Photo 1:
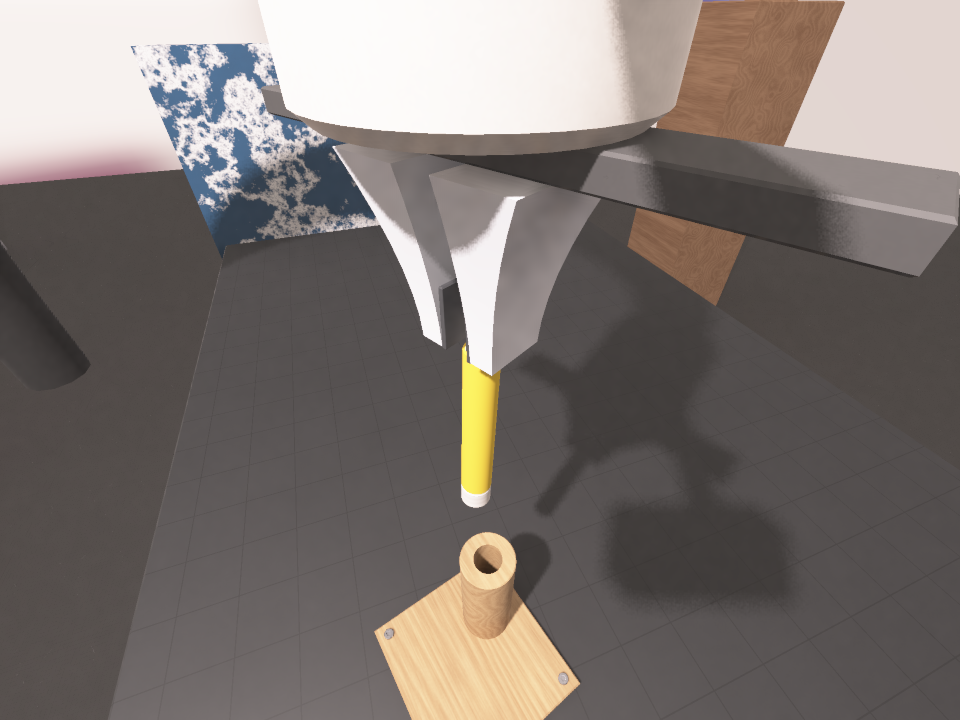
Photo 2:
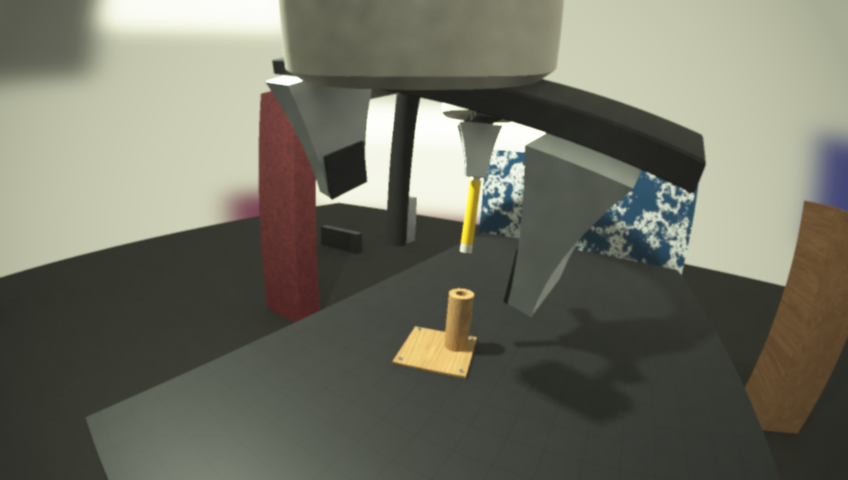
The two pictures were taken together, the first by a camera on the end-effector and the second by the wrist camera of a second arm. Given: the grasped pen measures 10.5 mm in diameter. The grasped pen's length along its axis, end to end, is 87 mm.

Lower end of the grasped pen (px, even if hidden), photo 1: (475, 496)
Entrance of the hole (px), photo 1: (487, 558)
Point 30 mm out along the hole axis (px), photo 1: (488, 521)
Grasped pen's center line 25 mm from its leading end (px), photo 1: (477, 451)
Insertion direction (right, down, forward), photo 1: [0.00, 0.77, 0.64]
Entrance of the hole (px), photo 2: (461, 293)
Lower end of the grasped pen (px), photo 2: (465, 252)
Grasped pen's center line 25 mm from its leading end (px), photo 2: (469, 225)
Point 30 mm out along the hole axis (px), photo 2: (464, 263)
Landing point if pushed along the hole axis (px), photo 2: (461, 290)
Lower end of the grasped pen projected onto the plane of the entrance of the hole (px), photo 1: (476, 546)
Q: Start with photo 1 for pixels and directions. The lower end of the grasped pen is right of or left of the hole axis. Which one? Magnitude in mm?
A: 4.9 mm left
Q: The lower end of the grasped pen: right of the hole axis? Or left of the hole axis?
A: Left
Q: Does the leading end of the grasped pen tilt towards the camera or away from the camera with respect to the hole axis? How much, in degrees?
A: 2.1° towards
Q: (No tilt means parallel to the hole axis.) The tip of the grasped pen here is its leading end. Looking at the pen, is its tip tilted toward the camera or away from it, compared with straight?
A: toward
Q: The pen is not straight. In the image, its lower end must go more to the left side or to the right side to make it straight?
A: right
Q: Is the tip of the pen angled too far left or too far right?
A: Too far left
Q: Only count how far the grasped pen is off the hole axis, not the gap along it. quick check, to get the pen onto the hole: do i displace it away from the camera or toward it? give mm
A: toward the camera, 5.1 mm
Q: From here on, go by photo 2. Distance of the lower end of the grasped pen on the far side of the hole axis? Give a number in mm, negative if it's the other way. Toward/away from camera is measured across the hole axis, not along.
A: 7.0
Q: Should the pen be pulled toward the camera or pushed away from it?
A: pulled
